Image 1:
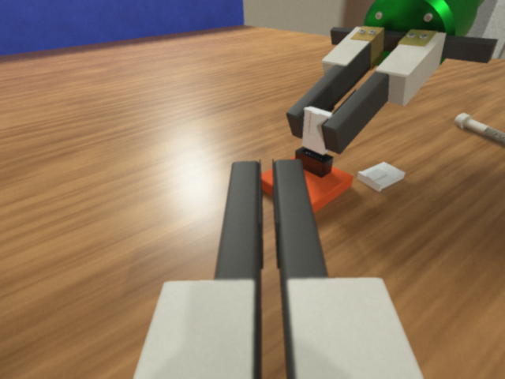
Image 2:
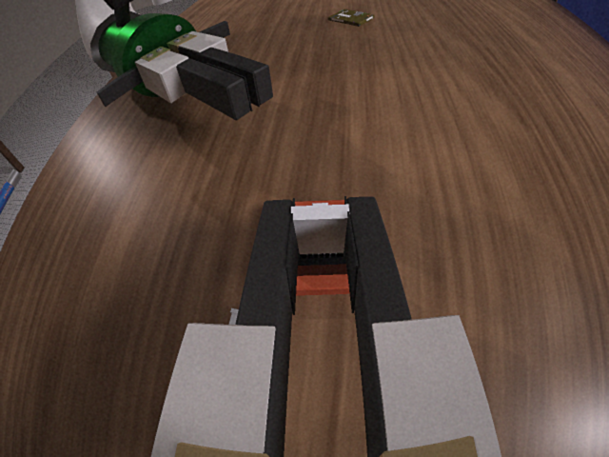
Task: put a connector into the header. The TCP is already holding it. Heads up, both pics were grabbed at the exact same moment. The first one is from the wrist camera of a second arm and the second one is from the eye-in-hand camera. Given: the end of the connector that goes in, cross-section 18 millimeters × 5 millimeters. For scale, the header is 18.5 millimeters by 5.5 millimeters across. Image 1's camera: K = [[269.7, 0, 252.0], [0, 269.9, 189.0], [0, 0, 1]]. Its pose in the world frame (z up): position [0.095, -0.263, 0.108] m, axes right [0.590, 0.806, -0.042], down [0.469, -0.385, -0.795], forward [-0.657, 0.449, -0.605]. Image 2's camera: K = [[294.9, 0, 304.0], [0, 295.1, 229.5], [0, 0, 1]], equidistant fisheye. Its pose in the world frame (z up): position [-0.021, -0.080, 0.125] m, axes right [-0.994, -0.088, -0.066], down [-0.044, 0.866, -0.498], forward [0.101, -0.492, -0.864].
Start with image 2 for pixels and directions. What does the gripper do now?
It's lined up and straight, so guide it straight in.
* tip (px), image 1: (314, 149)
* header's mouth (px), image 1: (314, 153)
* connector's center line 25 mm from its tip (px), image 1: (318, 114)
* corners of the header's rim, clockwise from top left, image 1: (301, 150), (306, 147), (327, 157), (322, 160)
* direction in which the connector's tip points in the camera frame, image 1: [0.04, 0.80, 0.61]
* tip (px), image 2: (321, 248)
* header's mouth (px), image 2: (321, 252)
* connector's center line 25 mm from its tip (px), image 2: (320, 215)
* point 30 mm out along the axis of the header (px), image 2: (320, 213)
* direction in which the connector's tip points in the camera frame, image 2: [0.07, 0.50, 0.86]
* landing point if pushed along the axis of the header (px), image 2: (321, 252)
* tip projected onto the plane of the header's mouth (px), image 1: (314, 153)
